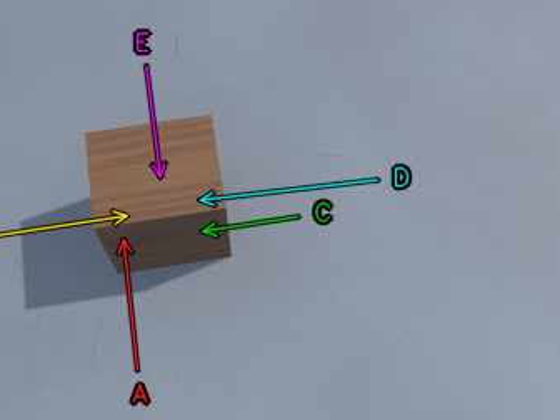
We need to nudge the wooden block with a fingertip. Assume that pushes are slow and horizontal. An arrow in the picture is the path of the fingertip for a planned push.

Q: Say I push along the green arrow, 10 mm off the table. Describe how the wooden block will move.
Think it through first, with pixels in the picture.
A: The push goes from [298, 216] to [203, 231].
In the picture, it goes mostly left.
The center of mass is at [162, 198]. Projected to the push's height, it's at [165, 208].
The push's line passes below the center of mass.
Pushing left, below the center of mass, turns it clockwise.
Answer: It slides, and turns clockwise by about 40° (seen from above).
